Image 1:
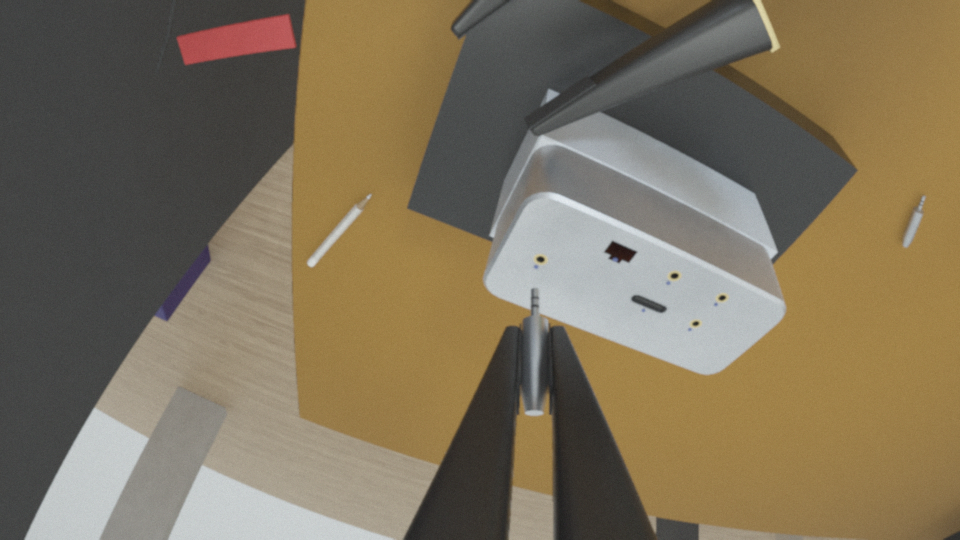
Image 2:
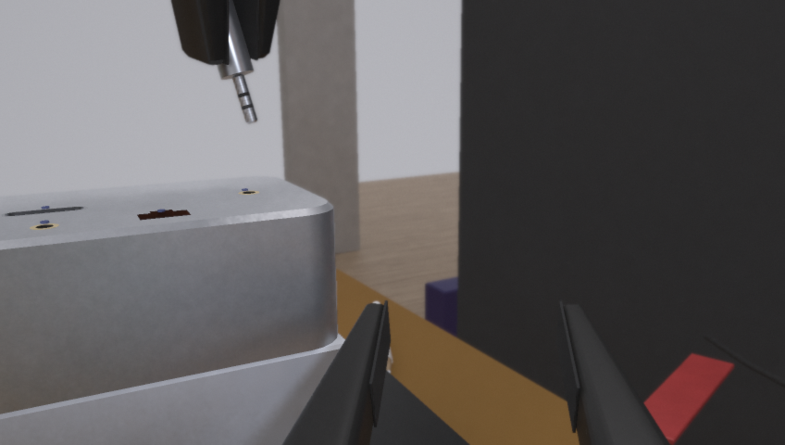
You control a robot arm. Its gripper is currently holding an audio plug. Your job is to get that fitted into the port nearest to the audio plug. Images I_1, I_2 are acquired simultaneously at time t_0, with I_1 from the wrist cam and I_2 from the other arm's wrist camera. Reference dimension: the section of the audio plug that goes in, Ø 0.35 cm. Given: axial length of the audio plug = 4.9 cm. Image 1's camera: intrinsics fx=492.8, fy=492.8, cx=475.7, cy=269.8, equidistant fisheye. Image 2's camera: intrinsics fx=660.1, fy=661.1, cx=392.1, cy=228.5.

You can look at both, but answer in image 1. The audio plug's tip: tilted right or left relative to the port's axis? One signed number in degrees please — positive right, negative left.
-8

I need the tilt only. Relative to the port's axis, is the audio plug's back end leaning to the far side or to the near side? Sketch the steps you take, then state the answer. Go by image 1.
If it were straight, the audio plug would be seen about 46° from end-on
It's seen about 60° from end-on
Its back end leans 60 - 46 = 14° to the far side, so its tip points to the near side
Final answer: far side

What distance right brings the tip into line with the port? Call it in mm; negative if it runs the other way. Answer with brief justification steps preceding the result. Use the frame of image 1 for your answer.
Tip at (534, 289), port at (540, 259)
Gap along the axis ≈ 20.7 mm
Pushed straight in, it lands at (540, 253)
Its miss has a component of 1.3 px left
Scale that way ≈ 2.39 px/mm
Offset = 1.3 / 2.39 = 0.5 mm
Final answer: 0.5

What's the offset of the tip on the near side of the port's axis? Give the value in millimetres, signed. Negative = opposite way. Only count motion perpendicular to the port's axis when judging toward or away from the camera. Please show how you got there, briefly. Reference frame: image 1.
Image 1: tip at (534, 289), port at (540, 259)
Image 2: tip at (252, 123), port at (248, 192)
Let g be the gap along the axis, d the offset away from image 1's camera, and s the offset to the right in image 1
s ≈ -0.5 mm
In image 1 it looks 11.6 mm out along the axis: 0.67 g + 0.74 d = 11.6
In image 2 it looks 20.0 mm out along the axis: 0.98 g + 0.15 d - 0.09 s = 20.0
Solving: g = 20.9 mm, d = -3.2 mm
Final answer: 3.2
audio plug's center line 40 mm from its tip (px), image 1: (534, 388)
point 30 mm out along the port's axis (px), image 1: (532, 312)
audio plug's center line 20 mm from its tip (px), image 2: (231, 54)
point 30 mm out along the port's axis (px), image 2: (242, 90)
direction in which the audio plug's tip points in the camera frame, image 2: [0.27, 0.95, 0.16]
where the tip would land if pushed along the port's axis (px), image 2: (256, 193)

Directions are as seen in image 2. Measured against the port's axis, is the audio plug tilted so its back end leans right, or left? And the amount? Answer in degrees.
left, 14 degrees

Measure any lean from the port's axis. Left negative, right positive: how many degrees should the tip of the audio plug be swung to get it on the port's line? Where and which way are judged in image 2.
-14°

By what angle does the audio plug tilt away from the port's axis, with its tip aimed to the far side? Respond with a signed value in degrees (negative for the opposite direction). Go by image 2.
-7

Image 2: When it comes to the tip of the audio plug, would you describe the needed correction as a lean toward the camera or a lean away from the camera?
Away
